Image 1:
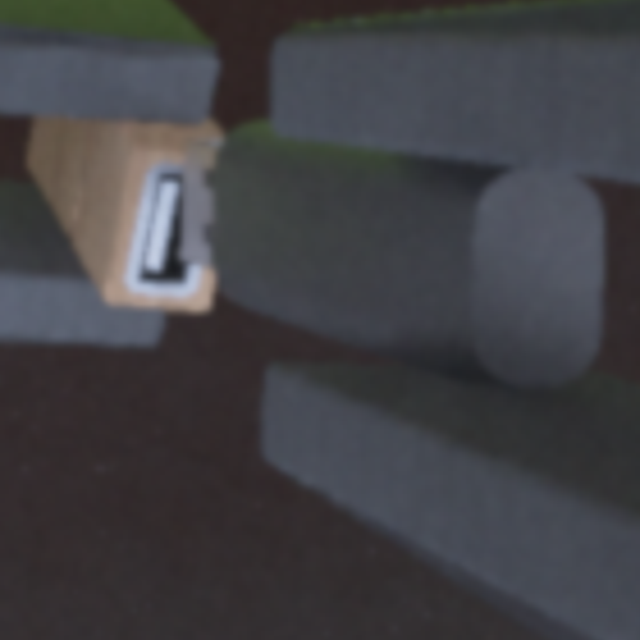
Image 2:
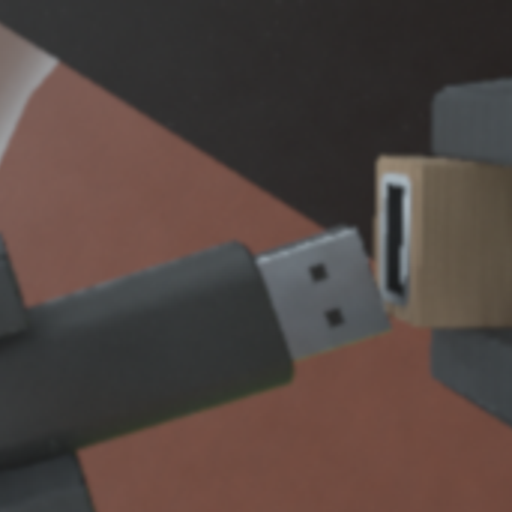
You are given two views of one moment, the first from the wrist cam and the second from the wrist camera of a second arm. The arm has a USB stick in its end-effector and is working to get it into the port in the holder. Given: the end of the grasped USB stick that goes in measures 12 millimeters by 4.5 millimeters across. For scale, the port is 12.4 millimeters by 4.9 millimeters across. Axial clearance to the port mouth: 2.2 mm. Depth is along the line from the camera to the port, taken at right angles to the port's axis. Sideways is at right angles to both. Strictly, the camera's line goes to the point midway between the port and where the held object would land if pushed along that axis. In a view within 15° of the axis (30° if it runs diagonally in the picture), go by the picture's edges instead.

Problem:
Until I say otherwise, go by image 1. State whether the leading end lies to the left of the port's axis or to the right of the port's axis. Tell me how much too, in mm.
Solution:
4.2 mm right
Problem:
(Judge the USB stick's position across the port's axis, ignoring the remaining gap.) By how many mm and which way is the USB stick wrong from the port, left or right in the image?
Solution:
4.2 mm right
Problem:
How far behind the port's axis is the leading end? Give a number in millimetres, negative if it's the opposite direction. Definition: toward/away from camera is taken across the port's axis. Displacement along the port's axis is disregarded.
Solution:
-2.3
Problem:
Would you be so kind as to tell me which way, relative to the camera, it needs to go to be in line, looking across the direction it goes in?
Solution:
Away from the camera
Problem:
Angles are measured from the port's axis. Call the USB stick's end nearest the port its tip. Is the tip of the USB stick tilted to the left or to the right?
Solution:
The tip is tilted to the left.
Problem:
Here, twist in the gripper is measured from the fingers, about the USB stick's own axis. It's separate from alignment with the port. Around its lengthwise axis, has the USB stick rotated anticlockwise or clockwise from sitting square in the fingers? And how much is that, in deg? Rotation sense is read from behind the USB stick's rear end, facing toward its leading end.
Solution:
0°
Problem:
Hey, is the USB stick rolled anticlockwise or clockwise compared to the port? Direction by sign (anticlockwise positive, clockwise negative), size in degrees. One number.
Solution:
2
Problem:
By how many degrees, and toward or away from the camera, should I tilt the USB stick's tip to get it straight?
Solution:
13 degrees, toward the camera.
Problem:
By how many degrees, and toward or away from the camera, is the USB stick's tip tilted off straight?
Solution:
13 degrees, away from the camera.
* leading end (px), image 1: (205, 200)
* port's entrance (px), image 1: (172, 230)
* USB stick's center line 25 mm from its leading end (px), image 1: (339, 231)
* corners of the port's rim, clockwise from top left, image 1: (158, 172), (210, 176), (185, 287), (136, 282)
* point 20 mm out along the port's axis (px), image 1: (242, 330)
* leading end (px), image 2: (368, 276)
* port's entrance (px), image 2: (395, 239)
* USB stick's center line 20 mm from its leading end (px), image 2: (199, 330)
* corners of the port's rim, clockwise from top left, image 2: (386, 182), (406, 185), (405, 298), (384, 290)
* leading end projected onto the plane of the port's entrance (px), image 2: (388, 276)
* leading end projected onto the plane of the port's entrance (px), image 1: (197, 191)
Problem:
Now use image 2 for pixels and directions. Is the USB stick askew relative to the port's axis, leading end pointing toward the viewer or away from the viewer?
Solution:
toward
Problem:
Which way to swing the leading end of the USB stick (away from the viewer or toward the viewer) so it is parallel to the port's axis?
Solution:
away
